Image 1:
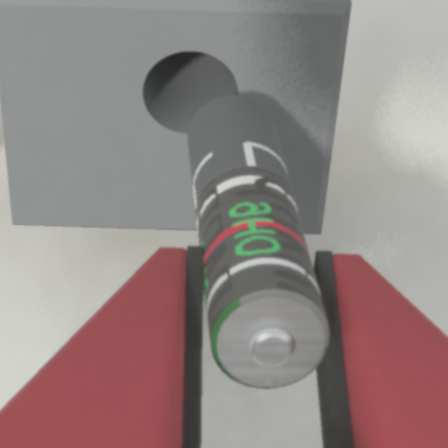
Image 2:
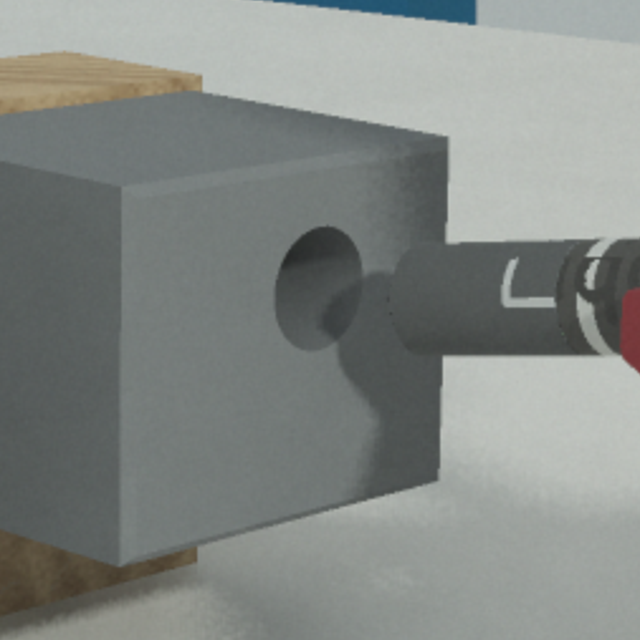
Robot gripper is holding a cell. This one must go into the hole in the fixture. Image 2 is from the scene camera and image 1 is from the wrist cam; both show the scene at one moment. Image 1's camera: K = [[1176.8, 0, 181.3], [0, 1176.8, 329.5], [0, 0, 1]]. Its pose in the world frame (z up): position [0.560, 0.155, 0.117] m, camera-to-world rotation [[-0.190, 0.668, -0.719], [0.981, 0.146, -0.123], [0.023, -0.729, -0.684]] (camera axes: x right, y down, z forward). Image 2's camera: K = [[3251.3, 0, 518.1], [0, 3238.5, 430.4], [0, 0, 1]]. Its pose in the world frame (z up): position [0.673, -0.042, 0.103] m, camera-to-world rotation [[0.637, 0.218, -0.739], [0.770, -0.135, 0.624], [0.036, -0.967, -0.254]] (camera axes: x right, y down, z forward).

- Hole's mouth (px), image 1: (190, 93)
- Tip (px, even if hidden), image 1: (231, 135)
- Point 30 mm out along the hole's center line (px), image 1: (185, 247)
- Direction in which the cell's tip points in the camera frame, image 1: [-0.04, -0.55, 0.83]
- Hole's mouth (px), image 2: (319, 288)
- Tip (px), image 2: (422, 300)
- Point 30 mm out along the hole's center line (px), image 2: (568, 345)
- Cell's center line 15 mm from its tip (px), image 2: (552, 298)
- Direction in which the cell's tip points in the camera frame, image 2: [-0.79, -0.01, 0.61]
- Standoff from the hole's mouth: 8.4 mm
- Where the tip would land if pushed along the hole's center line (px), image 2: (356, 285)
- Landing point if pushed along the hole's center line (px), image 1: (230, 97)
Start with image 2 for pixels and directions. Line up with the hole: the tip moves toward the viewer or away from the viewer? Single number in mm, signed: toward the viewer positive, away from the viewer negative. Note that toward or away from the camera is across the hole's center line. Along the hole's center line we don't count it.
4.9
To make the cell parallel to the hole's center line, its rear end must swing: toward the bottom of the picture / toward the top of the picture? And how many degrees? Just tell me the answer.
Down, 10°
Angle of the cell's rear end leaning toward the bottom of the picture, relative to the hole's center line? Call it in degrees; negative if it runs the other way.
-10
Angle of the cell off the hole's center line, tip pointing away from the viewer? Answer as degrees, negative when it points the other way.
-1
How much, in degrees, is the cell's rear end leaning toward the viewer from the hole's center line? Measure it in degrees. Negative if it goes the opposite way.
-1
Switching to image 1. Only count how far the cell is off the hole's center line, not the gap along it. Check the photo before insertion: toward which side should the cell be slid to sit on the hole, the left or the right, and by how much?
The left, 5.0 mm
